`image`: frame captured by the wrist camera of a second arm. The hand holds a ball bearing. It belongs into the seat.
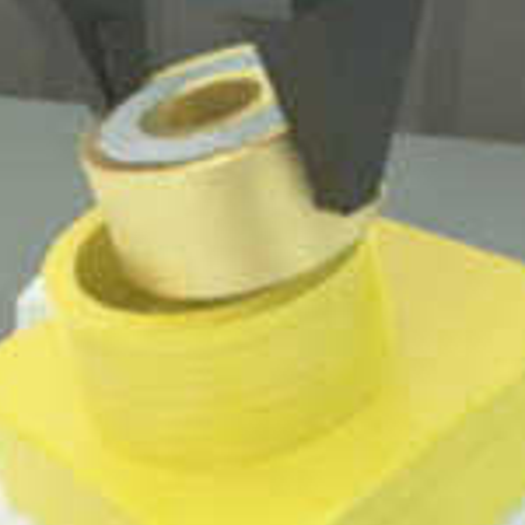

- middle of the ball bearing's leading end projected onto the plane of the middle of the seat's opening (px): [255, 240]
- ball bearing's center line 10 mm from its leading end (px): [231, 160]
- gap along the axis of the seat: 3.4 mm
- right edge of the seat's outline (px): [335, 207]
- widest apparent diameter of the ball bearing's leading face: 273 px
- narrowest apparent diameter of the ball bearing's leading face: 122 px
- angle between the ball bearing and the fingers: 5 degrees
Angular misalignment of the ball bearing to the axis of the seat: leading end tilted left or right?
right
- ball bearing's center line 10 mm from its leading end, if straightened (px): [236, 159]
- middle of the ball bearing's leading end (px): [251, 220]
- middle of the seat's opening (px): [203, 238]
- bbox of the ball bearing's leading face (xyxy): [122, 153, 384, 297]
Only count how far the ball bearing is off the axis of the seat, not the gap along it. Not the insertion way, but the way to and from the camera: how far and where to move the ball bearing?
4.2 mm farther from the camera
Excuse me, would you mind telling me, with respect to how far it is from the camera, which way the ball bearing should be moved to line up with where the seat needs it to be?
Farther from the camera
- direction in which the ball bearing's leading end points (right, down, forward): [0.32, 0.87, 0.38]
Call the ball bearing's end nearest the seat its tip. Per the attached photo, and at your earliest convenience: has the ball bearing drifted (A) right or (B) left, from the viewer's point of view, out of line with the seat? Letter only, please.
A
